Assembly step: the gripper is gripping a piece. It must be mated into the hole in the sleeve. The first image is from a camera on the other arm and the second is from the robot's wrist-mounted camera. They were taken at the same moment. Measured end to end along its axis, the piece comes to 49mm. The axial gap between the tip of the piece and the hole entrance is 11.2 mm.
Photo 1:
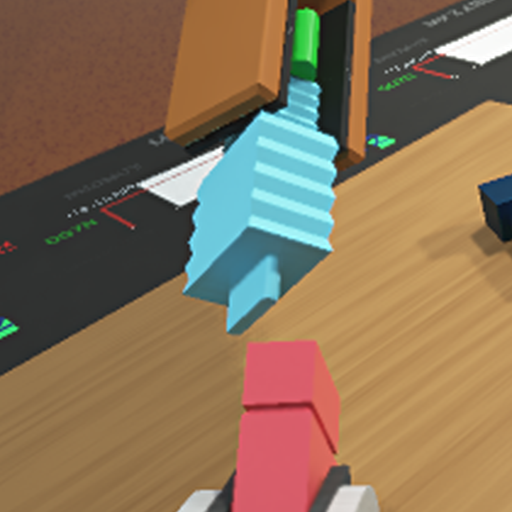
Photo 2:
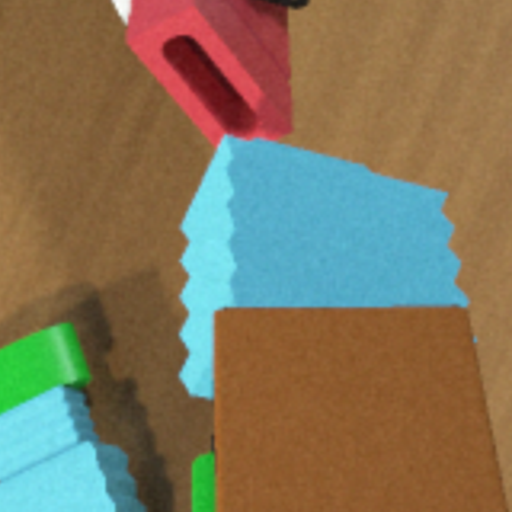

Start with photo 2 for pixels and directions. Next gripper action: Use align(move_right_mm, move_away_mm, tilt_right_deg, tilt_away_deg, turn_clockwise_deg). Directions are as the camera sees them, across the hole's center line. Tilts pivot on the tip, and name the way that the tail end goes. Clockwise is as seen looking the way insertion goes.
align(-9.7, -0.6, -1, -2, 37)
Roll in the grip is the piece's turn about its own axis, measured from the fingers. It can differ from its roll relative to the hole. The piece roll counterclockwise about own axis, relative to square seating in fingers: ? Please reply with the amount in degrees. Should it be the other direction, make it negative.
-19
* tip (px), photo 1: (251, 317)
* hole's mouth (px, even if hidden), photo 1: (296, 372)
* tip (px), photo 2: (308, 159)
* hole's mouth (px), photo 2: (211, 87)
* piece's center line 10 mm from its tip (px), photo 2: (315, 230)
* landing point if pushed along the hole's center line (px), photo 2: (304, 90)
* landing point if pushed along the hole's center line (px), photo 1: (244, 391)
